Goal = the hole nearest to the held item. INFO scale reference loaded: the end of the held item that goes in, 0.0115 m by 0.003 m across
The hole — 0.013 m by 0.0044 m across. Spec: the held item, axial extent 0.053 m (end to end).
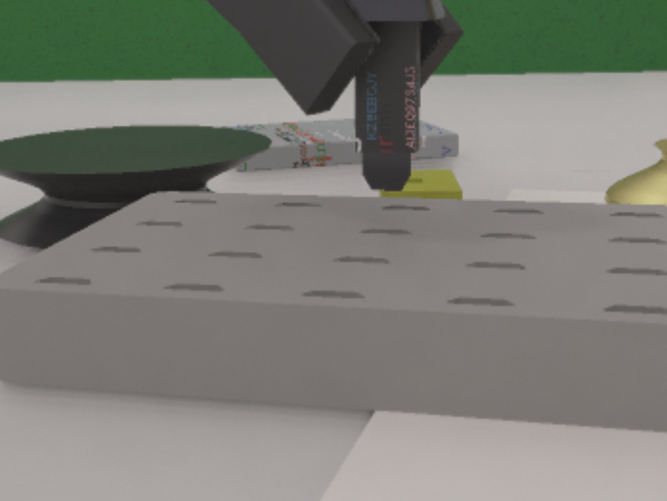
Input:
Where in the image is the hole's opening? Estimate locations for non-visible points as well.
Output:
(386, 231)
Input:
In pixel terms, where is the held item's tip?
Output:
(387, 190)
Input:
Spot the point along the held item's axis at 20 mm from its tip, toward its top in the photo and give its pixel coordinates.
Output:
(387, 103)
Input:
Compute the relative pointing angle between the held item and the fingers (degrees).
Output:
47
